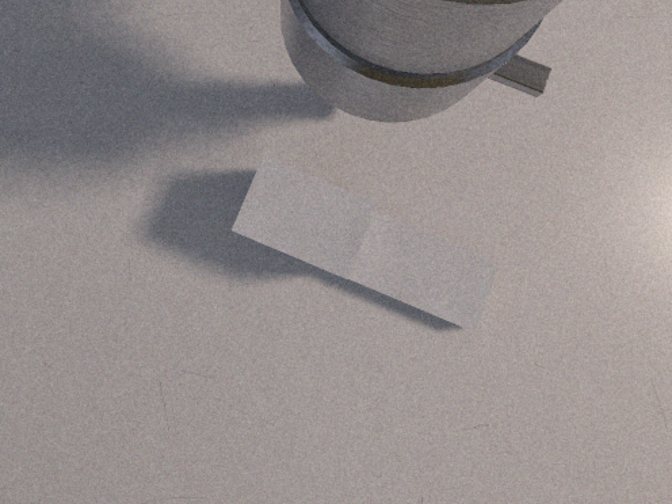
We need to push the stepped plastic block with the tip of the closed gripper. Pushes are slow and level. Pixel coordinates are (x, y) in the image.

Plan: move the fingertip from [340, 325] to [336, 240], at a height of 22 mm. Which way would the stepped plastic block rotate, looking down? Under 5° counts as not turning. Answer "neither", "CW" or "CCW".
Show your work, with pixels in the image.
In the image, it goes mostly up.
The center of mass is at [336, 233].
The push's line passes through the center of mass.
Pushing up, through the center of mass, slides it with almost no turn.
Answer: neither
